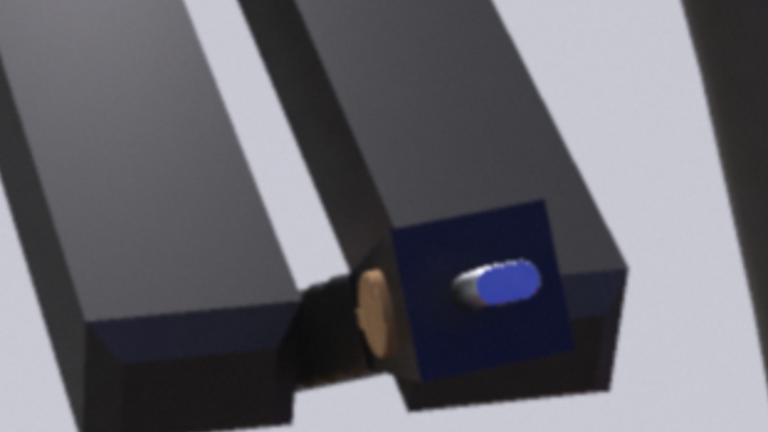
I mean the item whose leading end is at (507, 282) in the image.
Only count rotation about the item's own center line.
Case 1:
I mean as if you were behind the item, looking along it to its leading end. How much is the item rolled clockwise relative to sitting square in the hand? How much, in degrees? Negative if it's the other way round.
6

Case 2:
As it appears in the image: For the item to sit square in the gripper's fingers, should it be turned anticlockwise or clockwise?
clockwise

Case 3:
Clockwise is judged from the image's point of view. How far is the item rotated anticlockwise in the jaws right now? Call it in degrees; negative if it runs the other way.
6
